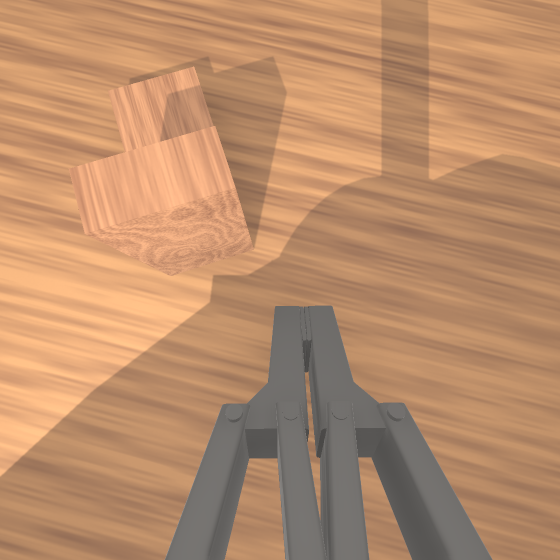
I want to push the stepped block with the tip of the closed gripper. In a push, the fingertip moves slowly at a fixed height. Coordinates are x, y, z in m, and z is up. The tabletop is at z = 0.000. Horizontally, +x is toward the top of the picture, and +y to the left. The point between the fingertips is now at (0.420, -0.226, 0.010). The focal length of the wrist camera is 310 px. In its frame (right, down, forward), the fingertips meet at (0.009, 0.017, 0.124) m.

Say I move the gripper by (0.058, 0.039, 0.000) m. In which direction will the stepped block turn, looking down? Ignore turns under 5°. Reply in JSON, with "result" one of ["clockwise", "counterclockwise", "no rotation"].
{"result": "counterclockwise"}

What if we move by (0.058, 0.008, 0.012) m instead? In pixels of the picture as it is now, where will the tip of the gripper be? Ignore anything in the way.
(282, 171)

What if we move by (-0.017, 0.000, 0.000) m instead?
(303, 368)

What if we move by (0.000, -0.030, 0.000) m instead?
(378, 323)
